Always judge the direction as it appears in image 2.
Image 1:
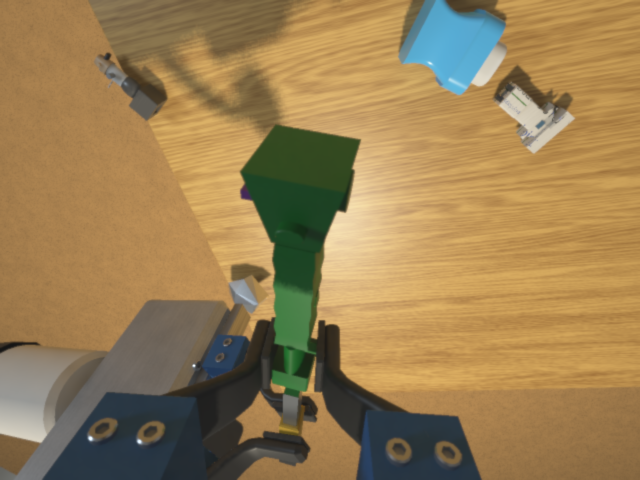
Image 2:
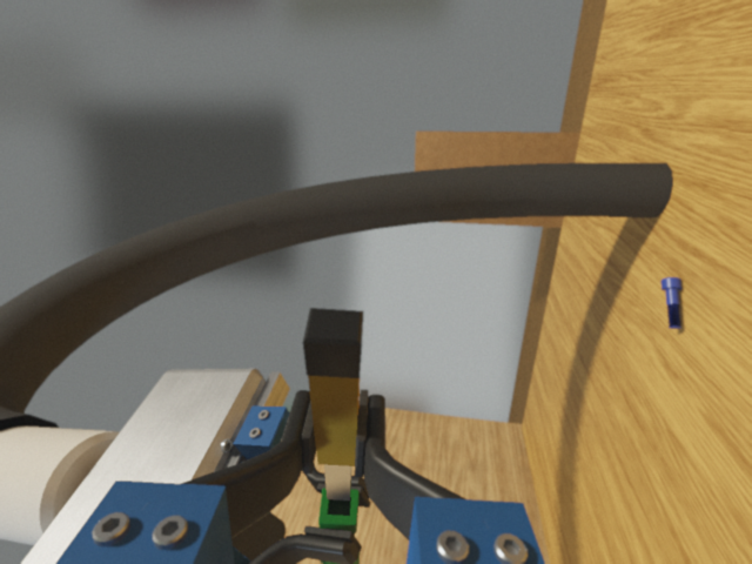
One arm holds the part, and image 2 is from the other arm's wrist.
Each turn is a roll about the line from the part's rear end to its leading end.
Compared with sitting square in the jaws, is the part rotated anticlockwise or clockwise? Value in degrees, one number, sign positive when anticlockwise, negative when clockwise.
+10

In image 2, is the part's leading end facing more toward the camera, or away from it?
toward
